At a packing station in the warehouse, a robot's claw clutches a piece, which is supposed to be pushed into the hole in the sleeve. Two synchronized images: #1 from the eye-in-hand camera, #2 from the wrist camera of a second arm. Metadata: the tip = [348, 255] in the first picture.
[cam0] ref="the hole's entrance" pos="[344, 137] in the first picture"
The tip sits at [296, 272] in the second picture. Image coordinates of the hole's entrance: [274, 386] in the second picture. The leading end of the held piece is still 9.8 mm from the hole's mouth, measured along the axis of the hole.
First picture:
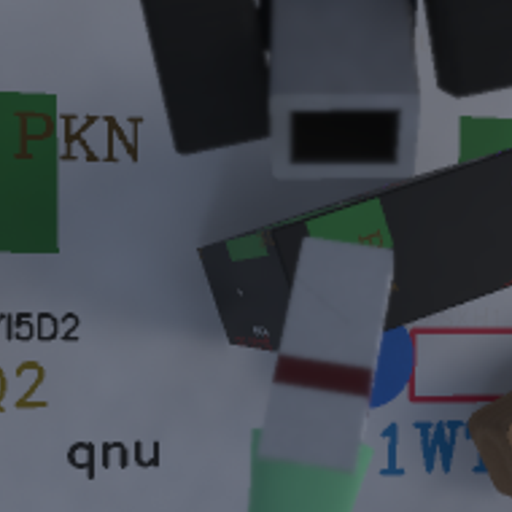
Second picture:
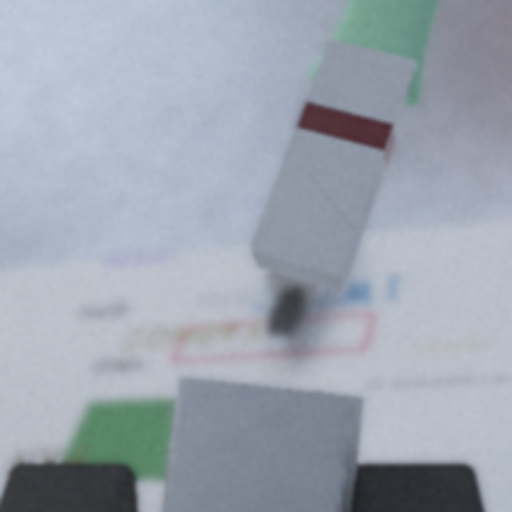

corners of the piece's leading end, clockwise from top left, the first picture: [306, 236], [392, 249], [390, 274], [307, 261]
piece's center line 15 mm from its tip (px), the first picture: [320, 401]
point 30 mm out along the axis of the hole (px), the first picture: [356, 388]
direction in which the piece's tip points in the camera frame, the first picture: [0.17, -0.90, 0.39]
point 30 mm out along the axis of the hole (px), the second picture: [314, 28]
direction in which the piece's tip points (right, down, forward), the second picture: [-0.33, 0.88, -0.35]
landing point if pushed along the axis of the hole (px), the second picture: [283, 387]
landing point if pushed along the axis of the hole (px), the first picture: [345, 183]

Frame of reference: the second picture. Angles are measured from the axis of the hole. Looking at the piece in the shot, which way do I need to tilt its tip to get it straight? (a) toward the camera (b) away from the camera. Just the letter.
b

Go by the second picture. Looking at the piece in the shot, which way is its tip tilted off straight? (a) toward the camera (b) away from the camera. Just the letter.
a

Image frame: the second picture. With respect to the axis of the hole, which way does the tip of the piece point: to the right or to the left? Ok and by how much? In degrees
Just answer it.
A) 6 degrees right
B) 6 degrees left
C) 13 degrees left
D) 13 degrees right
C

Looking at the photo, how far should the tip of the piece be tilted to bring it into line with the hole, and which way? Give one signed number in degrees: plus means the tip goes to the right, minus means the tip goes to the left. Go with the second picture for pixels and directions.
13°

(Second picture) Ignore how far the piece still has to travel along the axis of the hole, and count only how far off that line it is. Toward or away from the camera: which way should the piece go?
Toward the camera

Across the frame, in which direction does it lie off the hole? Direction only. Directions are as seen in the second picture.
right

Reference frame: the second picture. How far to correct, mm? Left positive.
0.7 mm
